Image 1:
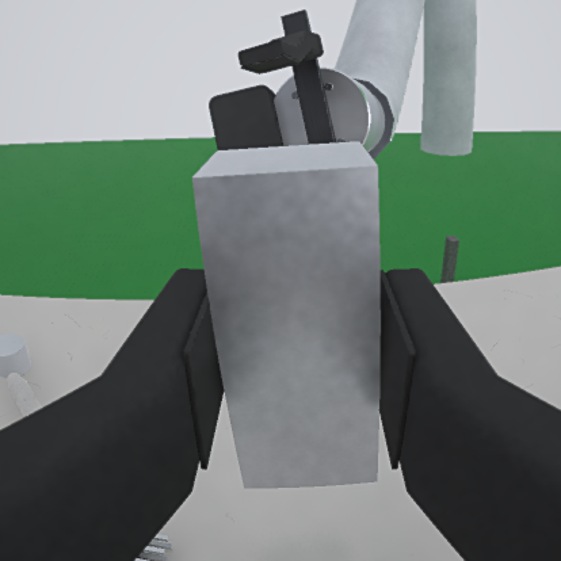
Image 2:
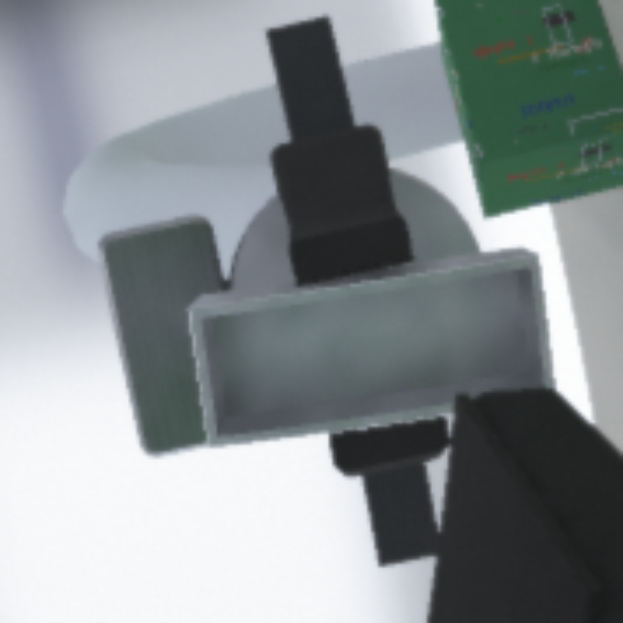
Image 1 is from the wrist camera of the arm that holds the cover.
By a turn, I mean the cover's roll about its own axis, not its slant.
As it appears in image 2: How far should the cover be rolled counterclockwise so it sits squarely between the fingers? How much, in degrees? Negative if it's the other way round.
4

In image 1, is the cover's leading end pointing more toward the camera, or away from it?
Away
